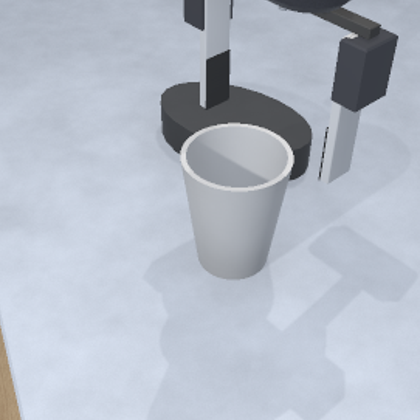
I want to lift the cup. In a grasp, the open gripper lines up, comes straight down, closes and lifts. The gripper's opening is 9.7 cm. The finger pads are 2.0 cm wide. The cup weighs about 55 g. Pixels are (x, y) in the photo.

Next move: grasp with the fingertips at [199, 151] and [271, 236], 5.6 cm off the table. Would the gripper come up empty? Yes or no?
No
